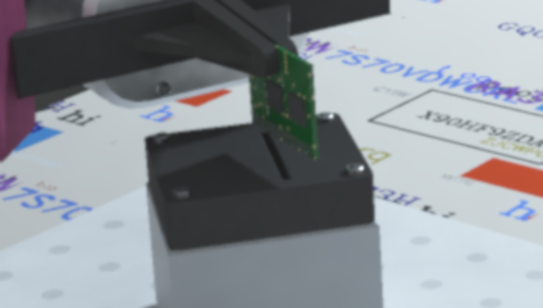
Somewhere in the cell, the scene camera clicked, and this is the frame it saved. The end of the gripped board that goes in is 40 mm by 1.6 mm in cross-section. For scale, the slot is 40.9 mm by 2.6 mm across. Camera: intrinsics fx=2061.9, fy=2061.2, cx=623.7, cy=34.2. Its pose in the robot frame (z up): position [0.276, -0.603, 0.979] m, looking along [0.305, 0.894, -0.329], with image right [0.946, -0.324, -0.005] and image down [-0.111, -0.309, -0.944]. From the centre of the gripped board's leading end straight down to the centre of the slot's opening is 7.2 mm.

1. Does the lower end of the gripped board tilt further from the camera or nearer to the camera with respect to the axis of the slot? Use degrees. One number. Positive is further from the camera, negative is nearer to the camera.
0
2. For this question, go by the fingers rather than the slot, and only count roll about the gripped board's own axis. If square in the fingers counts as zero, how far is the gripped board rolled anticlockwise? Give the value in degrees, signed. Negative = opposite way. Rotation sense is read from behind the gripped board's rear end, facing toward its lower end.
0
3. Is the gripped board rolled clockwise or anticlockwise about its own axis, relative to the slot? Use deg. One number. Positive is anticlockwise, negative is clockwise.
19
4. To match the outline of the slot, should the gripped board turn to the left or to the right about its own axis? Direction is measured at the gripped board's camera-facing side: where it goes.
Left
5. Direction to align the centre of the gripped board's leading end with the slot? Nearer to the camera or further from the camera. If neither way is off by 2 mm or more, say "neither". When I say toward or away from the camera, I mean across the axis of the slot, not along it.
Further
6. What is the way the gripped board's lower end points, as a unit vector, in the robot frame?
[0.00, 0.00, -1.00]
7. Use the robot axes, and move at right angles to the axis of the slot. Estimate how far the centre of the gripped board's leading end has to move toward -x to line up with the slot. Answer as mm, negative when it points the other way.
2.3
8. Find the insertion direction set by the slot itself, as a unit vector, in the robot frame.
[0.00, 0.00, -1.00]
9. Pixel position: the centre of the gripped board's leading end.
[284, 140]
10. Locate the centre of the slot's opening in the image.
[275, 155]
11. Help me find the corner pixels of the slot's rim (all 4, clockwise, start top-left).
[260, 132], [268, 131], [290, 178], [282, 179]
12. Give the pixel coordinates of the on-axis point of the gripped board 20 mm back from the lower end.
[280, 80]
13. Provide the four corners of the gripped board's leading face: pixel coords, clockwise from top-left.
[251, 122], [256, 121], [318, 158], [313, 159]
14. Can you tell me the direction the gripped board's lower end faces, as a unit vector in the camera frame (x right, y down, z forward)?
[0.01, 0.94, 0.33]
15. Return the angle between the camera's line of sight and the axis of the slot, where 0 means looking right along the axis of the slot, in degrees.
68
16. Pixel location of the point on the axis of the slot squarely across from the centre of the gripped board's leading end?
[273, 134]
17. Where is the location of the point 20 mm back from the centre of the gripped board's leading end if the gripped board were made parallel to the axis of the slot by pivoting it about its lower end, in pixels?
[280, 80]
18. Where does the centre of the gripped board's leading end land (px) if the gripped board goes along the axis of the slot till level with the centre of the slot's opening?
[285, 161]
